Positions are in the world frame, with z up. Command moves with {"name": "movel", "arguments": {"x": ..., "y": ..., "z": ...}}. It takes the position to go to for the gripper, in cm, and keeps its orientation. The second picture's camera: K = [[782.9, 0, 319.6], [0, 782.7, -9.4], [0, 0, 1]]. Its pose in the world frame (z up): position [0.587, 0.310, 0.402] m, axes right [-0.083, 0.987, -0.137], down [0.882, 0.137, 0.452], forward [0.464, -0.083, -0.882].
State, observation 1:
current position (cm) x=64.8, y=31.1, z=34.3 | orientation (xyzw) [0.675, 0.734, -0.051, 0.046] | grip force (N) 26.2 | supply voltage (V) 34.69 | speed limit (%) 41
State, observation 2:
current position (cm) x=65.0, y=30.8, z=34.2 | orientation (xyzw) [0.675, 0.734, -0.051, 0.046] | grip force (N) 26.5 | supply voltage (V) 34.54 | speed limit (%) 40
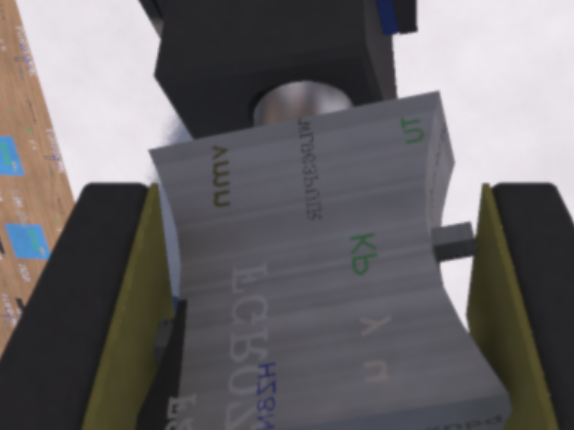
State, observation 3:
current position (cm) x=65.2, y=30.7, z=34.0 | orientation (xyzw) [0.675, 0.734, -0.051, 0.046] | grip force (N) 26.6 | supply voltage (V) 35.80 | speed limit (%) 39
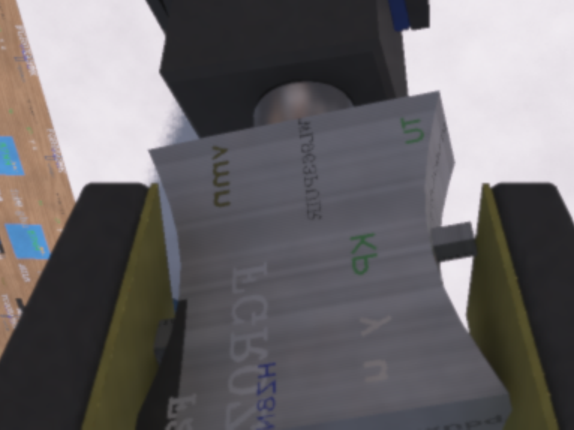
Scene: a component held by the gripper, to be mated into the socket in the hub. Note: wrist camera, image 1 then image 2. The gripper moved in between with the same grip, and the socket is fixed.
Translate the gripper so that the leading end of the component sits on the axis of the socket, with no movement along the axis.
{"name": "movel", "arguments": {"x": 65.4, "y": 30.7, "z": 33.9}}
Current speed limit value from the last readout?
39%
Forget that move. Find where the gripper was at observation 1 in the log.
x=64.8, y=31.1, z=34.3
